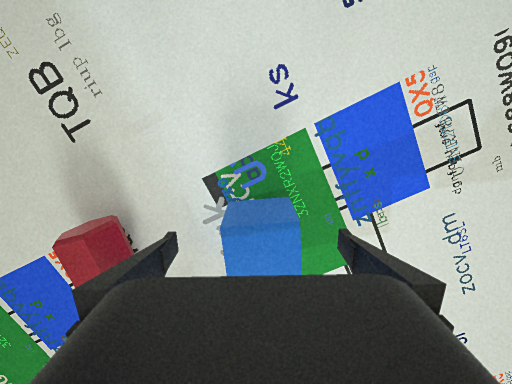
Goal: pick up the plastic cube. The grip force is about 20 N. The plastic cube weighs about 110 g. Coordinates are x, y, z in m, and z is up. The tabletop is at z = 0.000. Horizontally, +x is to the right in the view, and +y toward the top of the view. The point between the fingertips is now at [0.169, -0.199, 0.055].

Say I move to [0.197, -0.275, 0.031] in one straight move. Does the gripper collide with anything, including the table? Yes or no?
No

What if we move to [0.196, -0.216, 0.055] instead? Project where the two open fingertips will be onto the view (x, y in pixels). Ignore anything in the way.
[225, 266] and [380, 263]

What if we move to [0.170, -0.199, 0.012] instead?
[197, 214] and [321, 212]
